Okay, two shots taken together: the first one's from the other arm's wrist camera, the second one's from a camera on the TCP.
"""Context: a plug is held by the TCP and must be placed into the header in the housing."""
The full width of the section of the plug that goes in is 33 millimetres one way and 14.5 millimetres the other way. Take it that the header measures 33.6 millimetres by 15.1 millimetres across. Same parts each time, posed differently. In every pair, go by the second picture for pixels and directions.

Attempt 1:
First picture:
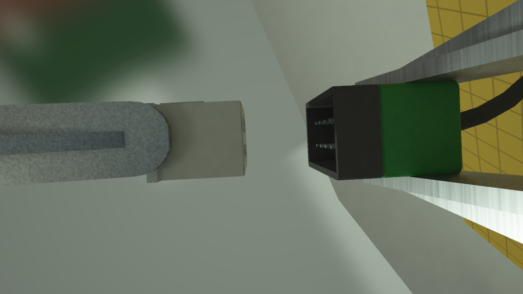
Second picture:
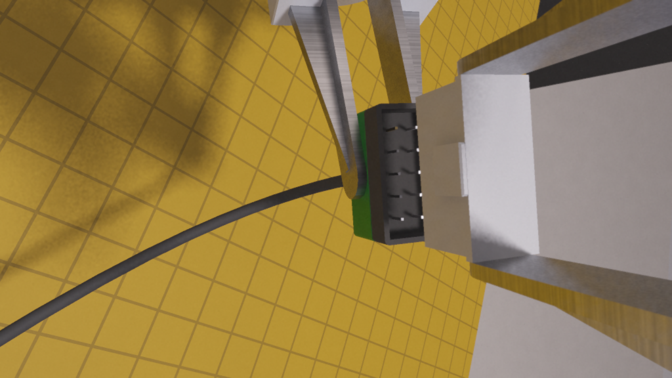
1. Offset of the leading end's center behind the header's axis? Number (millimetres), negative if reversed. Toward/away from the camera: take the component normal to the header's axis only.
0
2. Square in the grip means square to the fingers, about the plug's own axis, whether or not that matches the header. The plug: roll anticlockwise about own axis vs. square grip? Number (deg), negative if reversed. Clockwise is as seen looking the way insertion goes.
0
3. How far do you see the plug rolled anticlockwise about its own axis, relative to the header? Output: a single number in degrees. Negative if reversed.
0
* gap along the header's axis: 18 mm

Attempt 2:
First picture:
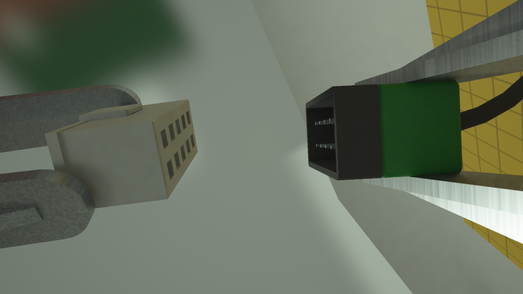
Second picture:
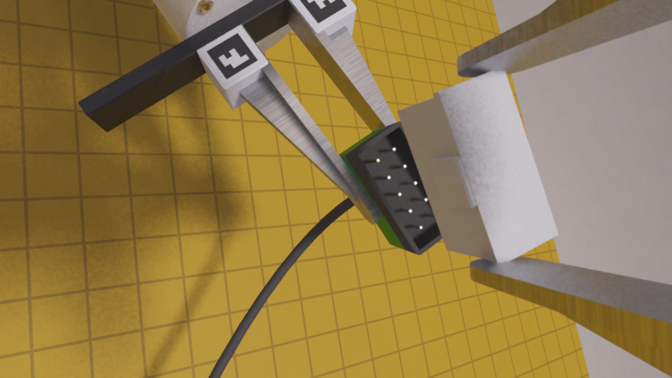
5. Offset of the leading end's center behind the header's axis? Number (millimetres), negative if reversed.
-3
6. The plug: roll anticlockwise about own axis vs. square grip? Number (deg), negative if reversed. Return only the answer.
18
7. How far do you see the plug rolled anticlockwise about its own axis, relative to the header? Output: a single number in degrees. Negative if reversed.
-12
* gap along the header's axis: 32 mm

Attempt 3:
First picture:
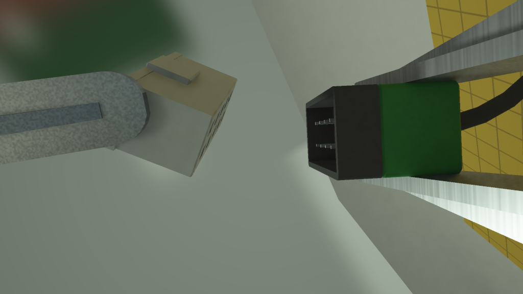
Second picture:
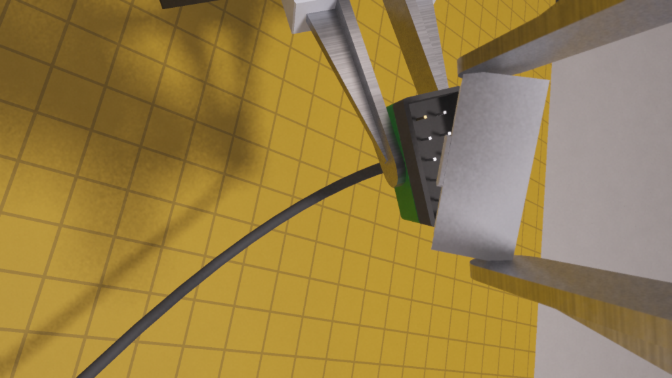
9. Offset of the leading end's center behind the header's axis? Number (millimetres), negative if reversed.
-4
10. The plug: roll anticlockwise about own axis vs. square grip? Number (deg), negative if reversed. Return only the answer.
-14
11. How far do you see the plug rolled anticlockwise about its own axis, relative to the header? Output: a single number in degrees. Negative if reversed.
-23
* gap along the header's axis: 24 mm

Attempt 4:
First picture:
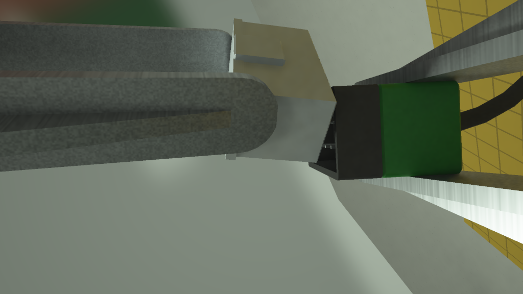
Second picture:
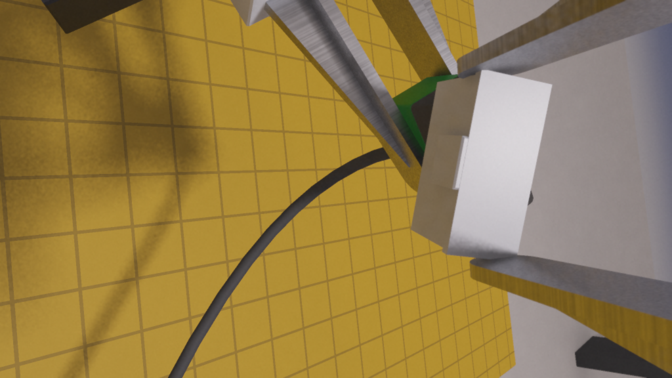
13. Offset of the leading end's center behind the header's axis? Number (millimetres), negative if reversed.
-11
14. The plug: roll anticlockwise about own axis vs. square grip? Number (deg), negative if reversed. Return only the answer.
-12
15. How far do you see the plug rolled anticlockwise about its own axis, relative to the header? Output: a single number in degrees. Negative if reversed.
-38
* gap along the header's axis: 2 mm
